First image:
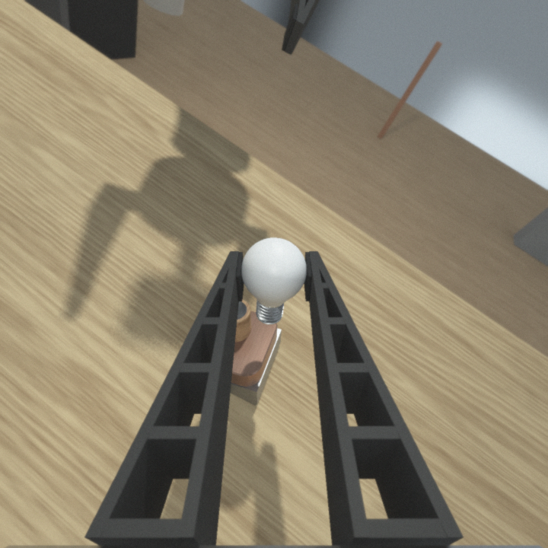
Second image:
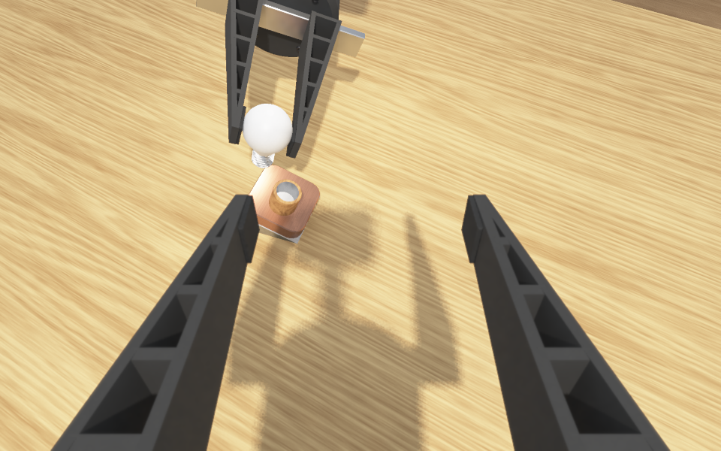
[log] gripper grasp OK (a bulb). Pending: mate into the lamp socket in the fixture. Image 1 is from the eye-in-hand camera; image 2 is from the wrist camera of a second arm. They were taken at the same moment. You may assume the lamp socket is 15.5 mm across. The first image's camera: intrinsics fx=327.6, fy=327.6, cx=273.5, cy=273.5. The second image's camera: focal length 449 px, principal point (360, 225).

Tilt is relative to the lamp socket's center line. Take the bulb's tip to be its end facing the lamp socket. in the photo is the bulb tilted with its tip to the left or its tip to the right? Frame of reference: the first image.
left
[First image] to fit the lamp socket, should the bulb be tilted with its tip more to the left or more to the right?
right
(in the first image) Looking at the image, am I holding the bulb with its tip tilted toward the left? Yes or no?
Yes
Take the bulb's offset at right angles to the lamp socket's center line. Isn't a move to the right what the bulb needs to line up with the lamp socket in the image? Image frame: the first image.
No
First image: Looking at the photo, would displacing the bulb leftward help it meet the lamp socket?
Yes
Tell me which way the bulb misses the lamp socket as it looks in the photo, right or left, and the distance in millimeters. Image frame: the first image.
Right, 19 millimeters
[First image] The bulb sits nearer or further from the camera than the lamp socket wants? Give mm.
Nearer, 15 mm.
